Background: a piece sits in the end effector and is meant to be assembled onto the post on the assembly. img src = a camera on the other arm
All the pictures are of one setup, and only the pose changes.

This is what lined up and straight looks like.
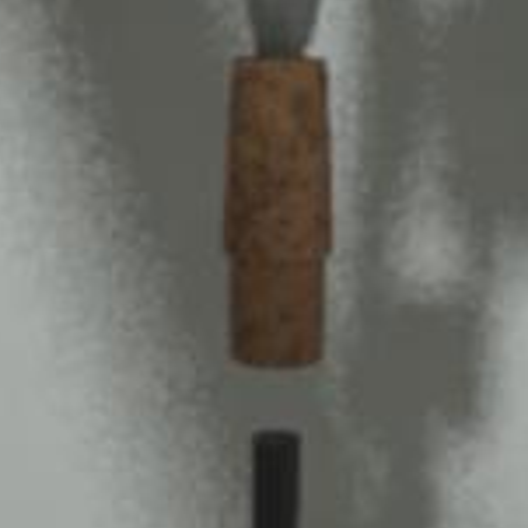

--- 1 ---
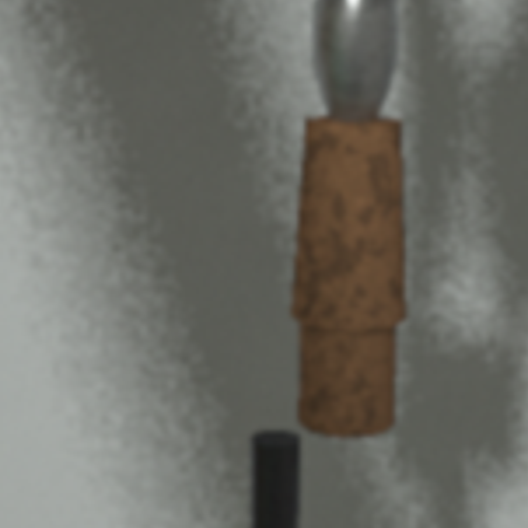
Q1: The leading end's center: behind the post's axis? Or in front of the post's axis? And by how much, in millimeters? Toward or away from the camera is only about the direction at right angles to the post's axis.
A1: In front, 5.1 mm
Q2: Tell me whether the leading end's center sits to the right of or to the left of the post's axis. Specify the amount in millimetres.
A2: Right, 7.5 mm
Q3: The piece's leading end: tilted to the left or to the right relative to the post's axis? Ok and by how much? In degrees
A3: 0°
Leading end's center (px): (346, 423)
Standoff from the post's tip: 3.5 mm

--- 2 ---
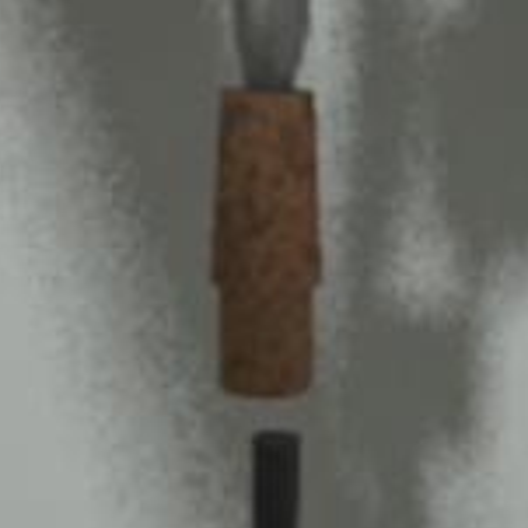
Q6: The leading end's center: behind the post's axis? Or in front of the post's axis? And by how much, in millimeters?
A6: 0.0 mm
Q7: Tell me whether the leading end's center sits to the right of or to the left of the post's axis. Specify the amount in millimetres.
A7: Left, 1.2 mm
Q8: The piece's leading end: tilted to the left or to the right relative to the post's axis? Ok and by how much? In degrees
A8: 0°
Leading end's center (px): (265, 386)
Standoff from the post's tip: 5.8 mm

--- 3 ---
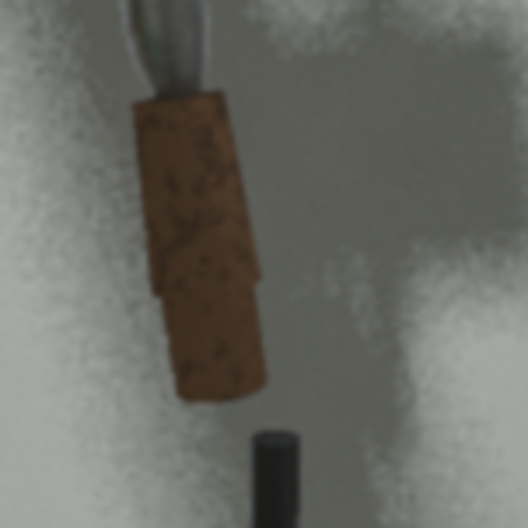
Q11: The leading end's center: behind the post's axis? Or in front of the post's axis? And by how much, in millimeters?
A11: Behind, 0.3 mm
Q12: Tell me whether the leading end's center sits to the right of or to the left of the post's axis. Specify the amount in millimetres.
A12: Left, 5.9 mm
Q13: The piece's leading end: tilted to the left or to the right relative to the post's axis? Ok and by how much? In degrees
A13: Right, 8°
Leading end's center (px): (222, 389)
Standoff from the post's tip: 5.4 mm

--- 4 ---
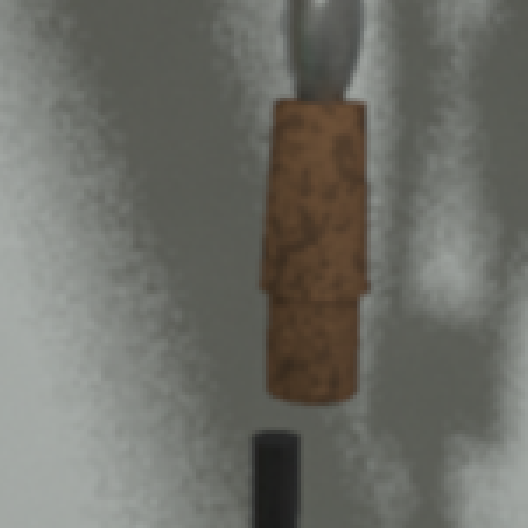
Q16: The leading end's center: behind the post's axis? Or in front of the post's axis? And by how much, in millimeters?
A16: Behind, 2.1 mm
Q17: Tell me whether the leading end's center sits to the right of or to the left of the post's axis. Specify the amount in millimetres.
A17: Right, 3.8 mm
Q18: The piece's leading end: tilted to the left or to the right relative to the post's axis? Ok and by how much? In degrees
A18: Left, 1°
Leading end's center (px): (311, 392)
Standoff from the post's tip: 4.6 mm

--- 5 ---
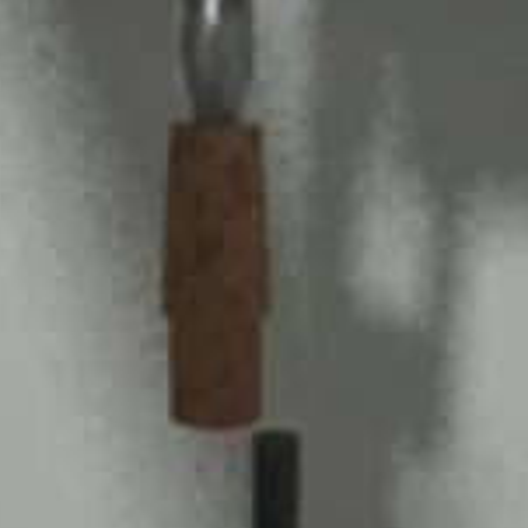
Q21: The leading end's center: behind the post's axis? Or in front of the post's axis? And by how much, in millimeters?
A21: In front, 0.3 mm
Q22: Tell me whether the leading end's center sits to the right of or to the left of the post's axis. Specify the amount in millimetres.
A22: Left, 6.5 mm
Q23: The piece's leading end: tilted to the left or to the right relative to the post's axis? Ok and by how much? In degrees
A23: 0°
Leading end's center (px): (215, 418)
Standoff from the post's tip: 2.3 mm

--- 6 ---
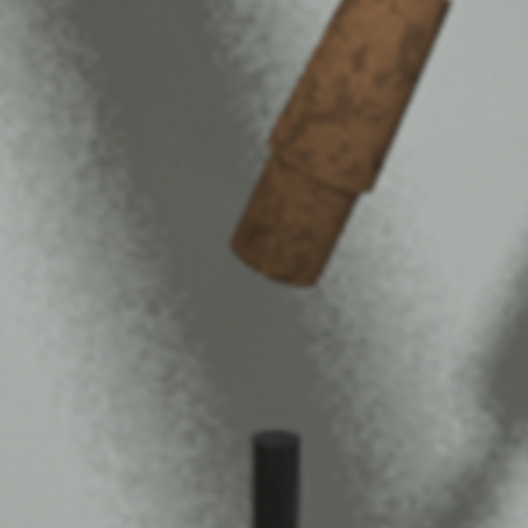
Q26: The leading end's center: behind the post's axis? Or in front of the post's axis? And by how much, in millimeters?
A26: In front, 3.2 mm
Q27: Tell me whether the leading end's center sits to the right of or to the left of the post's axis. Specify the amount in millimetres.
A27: Left, 0.5 mm
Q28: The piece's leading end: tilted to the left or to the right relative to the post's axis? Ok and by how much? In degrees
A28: Left, 23°
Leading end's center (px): (273, 264)
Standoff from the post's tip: 20.0 mm

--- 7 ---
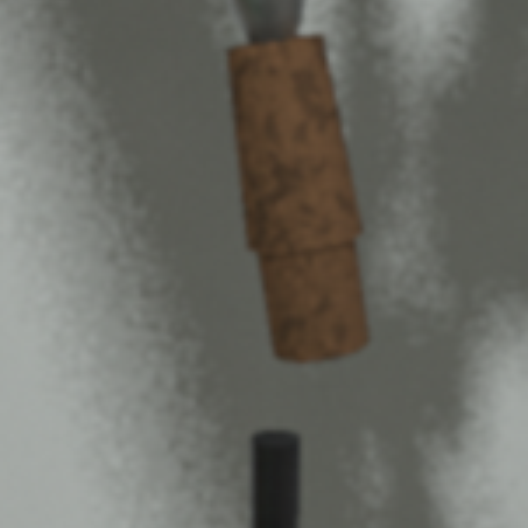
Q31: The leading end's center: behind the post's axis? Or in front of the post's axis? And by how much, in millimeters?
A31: In front, 4.9 mm
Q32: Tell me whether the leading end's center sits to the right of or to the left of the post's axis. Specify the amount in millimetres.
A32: Right, 4.8 mm
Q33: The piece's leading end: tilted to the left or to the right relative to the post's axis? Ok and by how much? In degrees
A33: Right, 9°
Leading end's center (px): (321, 348)
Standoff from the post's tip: 11.5 mm
